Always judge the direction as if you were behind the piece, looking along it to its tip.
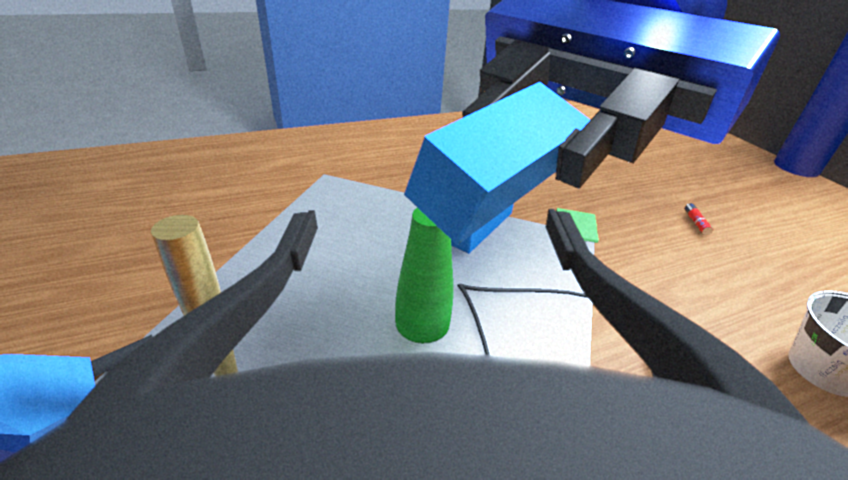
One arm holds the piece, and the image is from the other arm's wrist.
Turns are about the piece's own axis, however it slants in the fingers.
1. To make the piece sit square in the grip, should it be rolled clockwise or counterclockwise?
clockwise
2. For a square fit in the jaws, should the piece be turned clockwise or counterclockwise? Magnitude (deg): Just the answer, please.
clockwise, 19°
